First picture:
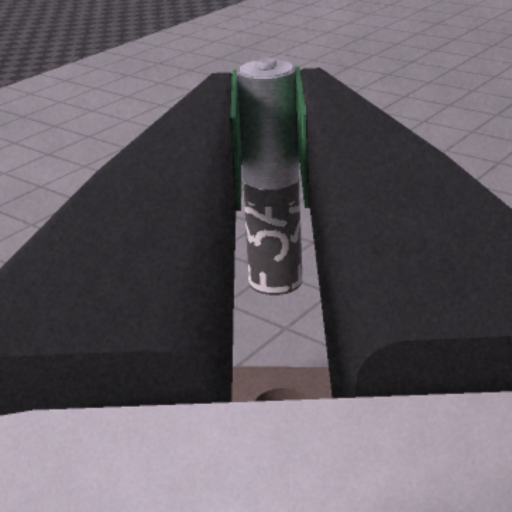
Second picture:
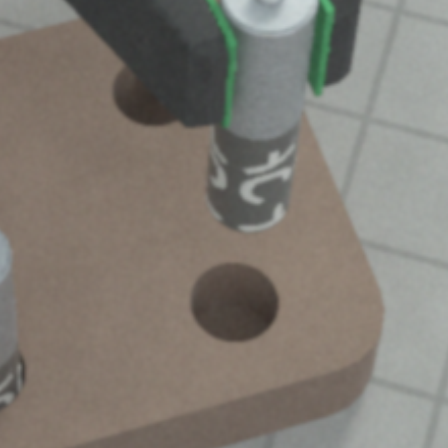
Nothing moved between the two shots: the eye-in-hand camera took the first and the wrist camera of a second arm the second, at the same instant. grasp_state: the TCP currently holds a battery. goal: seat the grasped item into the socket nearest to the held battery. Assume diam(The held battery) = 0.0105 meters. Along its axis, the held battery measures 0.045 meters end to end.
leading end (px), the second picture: (247, 196)
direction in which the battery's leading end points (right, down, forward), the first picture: [0.05, 0.93, 0.37]
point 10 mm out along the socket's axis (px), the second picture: (237, 266)
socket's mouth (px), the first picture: (281, 406)
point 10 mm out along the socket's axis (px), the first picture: (279, 366)
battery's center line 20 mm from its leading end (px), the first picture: (271, 189)
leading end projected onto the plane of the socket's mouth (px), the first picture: (281, 404)
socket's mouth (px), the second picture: (234, 302)
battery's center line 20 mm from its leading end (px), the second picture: (256, 111)
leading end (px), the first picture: (275, 282)
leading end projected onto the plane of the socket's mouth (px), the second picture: (236, 306)
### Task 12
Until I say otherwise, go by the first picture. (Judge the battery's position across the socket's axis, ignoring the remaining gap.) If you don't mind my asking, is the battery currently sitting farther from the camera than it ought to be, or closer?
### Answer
farther
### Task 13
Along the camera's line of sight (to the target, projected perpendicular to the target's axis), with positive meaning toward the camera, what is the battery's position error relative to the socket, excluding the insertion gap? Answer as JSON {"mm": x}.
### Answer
{"mm": -0.7}
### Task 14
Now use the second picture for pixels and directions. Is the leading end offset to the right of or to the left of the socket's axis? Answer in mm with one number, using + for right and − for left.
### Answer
0.4
